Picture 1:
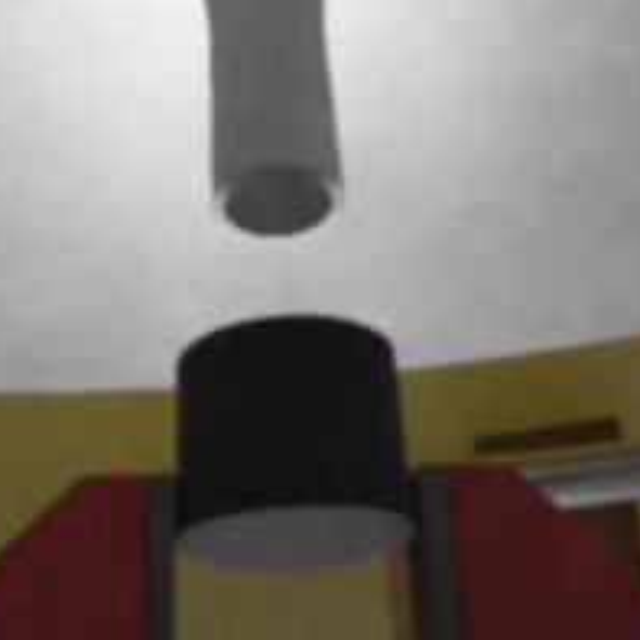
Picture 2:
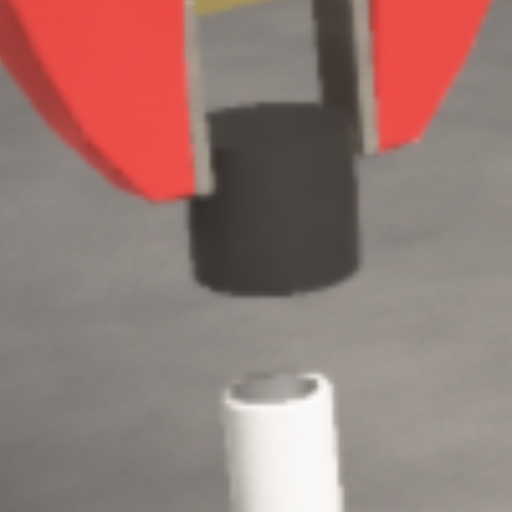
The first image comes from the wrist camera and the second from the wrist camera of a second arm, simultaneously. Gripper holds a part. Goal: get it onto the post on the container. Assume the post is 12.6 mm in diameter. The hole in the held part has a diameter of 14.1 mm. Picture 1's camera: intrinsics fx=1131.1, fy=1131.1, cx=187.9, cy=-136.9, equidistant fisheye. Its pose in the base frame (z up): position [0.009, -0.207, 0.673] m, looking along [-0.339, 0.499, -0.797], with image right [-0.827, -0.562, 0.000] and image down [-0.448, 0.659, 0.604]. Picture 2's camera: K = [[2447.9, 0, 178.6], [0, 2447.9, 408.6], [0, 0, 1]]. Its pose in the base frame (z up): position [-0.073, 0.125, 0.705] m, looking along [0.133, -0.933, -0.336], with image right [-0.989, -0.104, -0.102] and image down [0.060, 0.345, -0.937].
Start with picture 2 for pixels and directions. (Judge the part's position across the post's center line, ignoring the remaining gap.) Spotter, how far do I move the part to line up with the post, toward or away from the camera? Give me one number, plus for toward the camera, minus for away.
-2.4 mm
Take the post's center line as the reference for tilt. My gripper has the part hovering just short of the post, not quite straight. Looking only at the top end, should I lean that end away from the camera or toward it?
Away from the camera.
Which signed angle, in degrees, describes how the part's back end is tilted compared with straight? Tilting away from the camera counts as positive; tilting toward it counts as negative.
-2°
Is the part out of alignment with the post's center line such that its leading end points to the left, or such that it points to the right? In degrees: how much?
left, 1°
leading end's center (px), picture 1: [285, 361]
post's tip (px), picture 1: [278, 207]
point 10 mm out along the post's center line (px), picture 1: [284, 298]
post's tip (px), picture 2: [275, 389]
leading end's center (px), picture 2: [276, 270]
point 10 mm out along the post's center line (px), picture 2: [267, 306]
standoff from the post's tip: 15.0 mm
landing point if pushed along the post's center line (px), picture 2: [288, 395]
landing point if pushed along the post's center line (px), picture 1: [277, 224]
